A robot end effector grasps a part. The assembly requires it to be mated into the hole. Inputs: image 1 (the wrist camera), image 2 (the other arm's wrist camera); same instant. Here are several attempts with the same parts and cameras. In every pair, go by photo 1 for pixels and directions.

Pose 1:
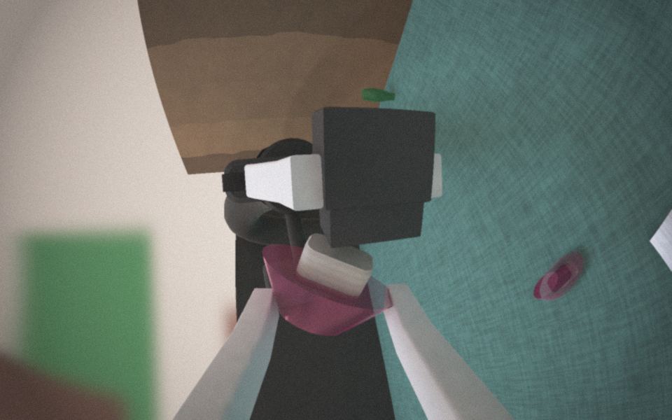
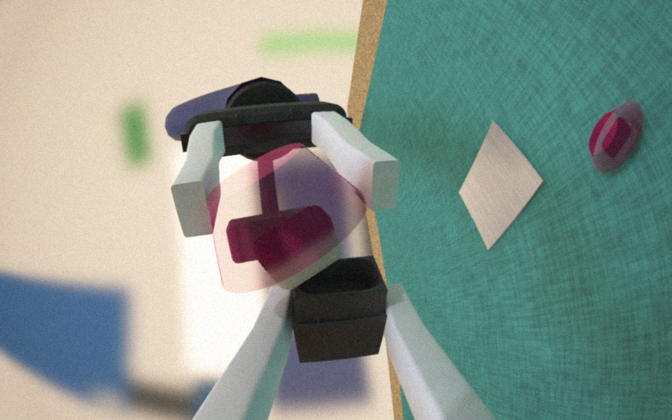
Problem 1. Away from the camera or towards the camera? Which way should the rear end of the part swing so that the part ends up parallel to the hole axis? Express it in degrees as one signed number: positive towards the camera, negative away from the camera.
3
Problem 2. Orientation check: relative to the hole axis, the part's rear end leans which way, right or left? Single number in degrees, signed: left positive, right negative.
21
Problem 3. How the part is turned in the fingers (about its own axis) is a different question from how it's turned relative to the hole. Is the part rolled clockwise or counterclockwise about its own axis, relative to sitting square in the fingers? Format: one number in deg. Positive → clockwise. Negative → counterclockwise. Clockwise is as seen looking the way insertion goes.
-12
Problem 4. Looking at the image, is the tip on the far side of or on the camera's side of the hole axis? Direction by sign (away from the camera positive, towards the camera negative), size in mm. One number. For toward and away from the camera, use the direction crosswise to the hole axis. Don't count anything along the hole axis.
-4
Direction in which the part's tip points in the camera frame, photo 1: [0.34, -0.87, -0.36]

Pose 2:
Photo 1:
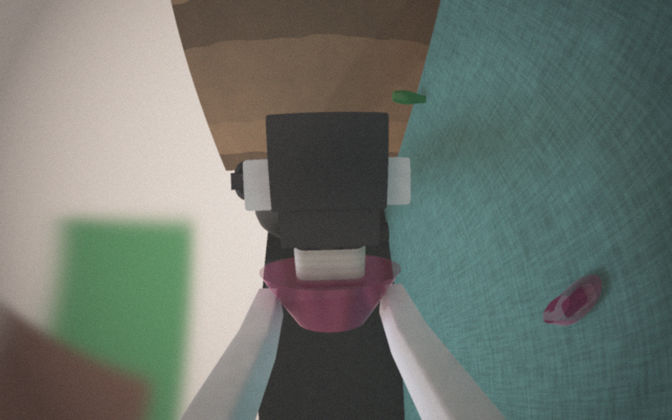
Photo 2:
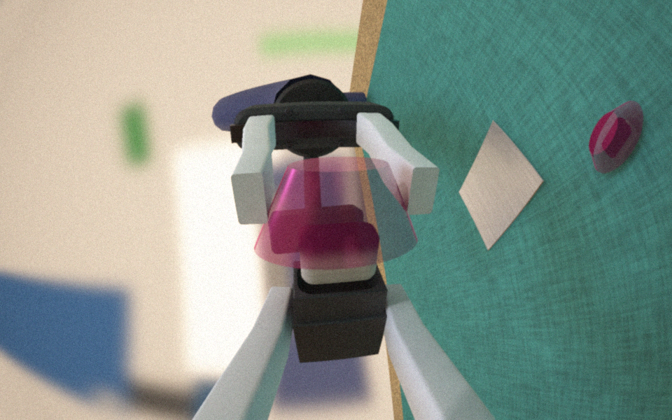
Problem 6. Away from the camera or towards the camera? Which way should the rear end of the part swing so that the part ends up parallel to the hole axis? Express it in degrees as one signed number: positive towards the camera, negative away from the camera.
0
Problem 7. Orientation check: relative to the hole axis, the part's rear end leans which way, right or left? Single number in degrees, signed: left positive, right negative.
0
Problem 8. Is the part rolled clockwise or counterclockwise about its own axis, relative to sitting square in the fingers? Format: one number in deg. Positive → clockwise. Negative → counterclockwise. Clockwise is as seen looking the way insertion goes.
0
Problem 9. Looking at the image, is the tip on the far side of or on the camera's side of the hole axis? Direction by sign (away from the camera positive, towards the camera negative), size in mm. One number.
0
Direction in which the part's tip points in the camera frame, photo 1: [-0.02, -0.95, -0.30]

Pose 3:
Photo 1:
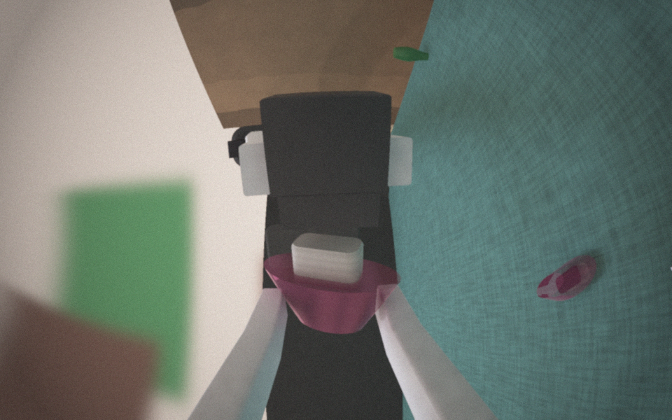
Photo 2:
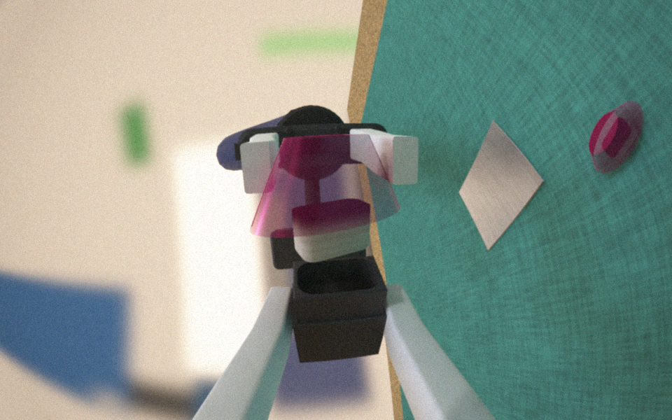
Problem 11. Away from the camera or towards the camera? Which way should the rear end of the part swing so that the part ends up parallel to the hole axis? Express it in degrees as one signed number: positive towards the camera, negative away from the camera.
-11
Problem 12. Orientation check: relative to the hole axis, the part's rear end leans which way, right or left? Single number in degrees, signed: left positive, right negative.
1
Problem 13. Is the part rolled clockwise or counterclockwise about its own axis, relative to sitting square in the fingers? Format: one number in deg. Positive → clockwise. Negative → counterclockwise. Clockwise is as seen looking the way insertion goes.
-19
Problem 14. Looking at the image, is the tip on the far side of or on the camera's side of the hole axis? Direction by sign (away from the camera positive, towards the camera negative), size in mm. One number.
-4
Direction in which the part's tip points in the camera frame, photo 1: [-0.02, -0.95, -0.30]

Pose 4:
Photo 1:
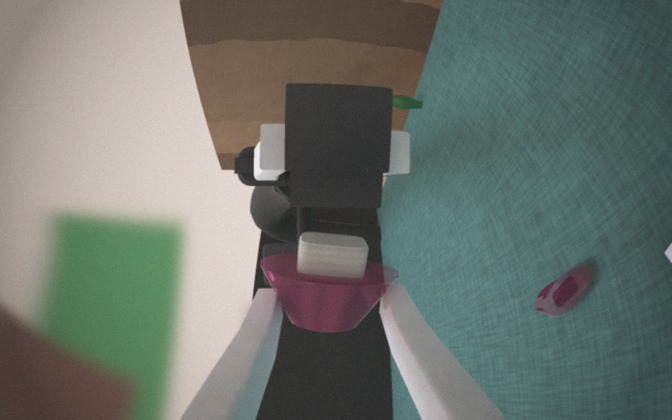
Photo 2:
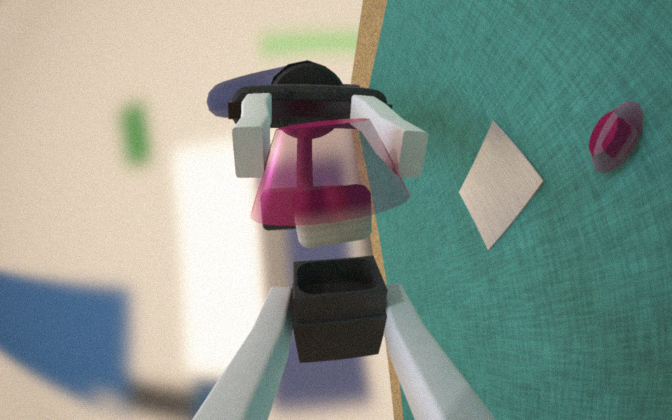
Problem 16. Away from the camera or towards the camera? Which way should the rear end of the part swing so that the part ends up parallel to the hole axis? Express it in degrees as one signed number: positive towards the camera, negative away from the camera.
-3
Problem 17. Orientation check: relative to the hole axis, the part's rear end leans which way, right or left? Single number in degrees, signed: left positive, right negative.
5
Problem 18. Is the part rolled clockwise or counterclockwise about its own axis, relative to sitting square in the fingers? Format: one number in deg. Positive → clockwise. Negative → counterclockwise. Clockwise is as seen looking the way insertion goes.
0
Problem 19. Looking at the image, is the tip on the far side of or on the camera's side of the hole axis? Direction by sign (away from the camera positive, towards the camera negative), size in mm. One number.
-7
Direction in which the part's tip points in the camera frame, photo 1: [0.11, -0.97, -0.21]

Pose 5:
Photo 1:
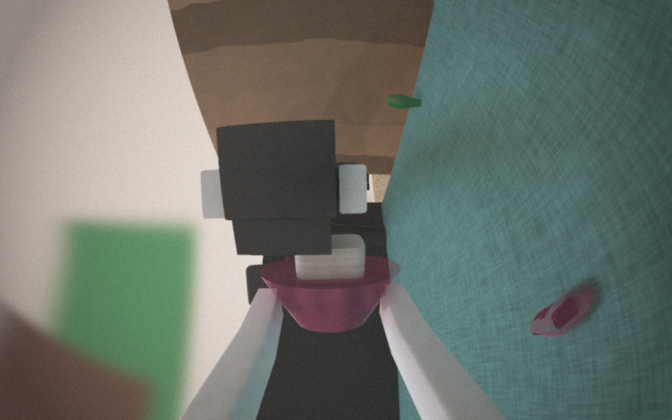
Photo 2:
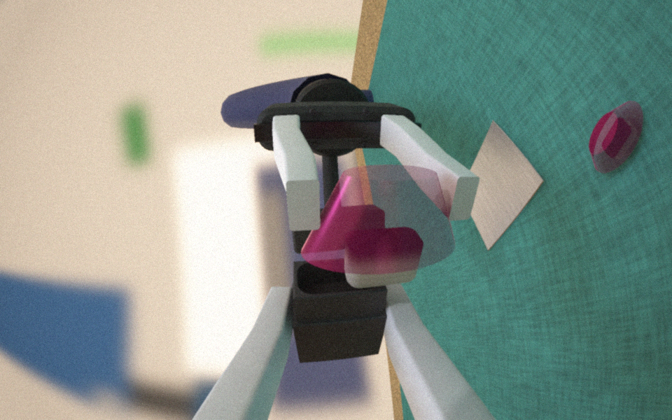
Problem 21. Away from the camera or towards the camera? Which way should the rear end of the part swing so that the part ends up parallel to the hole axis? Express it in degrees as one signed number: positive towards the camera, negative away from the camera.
0
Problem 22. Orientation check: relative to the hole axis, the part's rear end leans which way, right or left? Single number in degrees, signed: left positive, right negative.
0
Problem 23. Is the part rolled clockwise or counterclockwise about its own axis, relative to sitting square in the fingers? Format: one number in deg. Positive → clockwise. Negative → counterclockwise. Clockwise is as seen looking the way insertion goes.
0
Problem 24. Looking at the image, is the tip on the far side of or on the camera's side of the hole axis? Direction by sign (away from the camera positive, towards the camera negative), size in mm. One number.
0
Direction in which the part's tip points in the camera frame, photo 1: [-0.02, -0.96, -0.29]

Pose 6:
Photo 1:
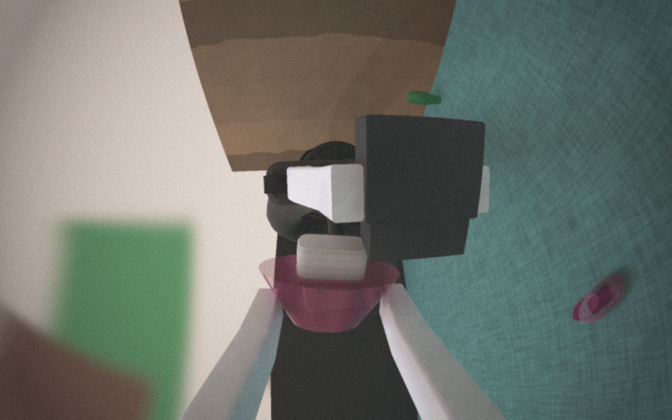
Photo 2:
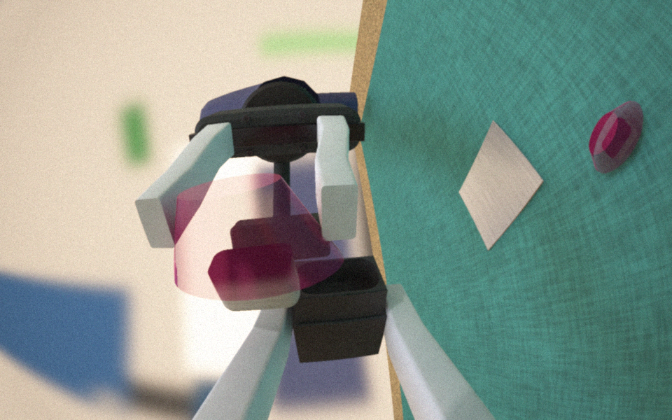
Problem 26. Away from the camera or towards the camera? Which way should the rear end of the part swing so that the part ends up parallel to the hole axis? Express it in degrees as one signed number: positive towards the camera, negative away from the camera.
-1
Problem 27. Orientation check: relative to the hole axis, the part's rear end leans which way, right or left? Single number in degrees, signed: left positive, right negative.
6
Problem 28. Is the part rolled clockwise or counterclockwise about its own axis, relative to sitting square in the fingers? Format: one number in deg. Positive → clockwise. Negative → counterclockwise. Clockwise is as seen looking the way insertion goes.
1
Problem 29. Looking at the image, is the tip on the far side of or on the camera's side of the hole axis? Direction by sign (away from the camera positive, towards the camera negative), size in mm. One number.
4
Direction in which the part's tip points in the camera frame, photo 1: [0.08, -0.95, -0.29]
